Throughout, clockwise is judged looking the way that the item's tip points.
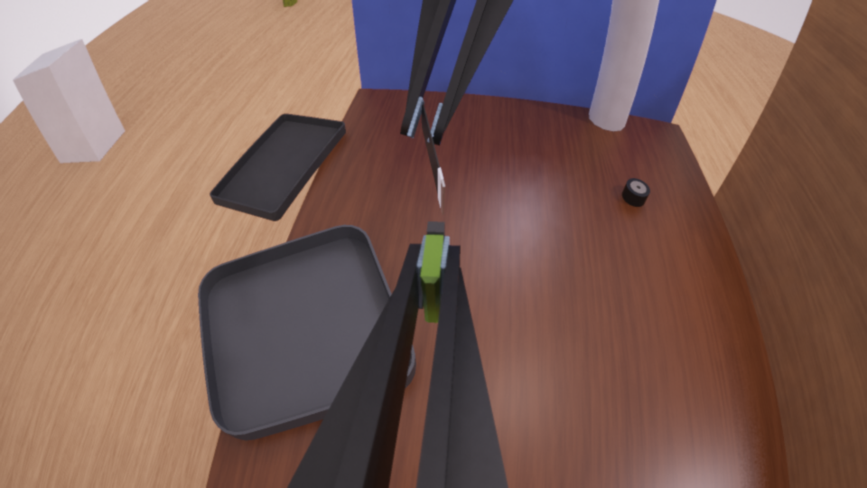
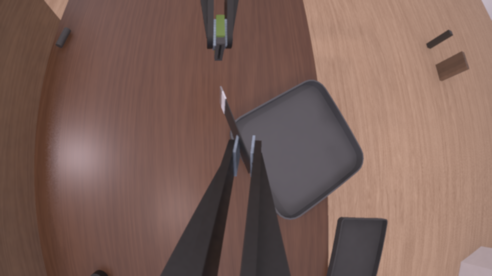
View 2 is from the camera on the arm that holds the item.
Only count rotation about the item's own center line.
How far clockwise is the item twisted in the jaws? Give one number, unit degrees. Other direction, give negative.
10.3
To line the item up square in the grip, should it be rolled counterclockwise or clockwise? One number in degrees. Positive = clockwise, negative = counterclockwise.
-10.3
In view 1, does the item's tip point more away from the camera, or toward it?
toward
